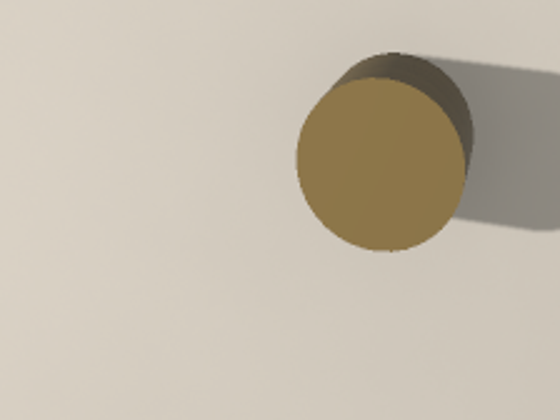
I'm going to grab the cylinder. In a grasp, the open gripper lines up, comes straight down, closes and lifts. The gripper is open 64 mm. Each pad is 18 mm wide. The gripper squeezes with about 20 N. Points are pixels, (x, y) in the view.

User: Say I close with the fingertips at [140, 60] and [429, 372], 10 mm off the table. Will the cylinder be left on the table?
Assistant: Yes
